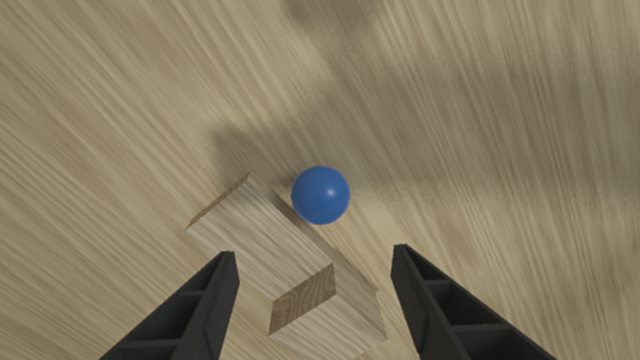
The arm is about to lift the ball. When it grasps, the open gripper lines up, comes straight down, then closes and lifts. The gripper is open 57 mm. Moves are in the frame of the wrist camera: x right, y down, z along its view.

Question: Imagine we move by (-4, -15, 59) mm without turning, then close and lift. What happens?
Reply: It's held firmly, and lifts cleanly.

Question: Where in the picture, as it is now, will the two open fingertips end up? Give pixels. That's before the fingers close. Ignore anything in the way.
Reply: (260, 210) and (359, 206)
